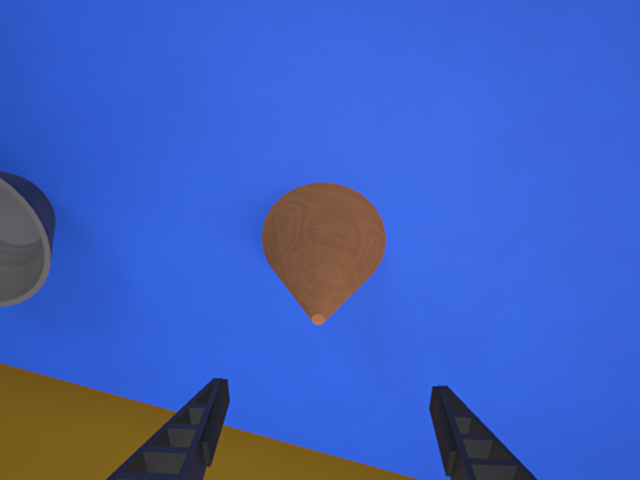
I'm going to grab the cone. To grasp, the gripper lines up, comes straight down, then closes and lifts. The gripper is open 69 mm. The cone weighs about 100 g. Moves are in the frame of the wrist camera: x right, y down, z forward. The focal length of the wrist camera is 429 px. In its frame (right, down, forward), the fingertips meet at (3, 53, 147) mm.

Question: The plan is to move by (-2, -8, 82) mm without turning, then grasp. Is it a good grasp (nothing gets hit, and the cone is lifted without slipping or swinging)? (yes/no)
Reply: no
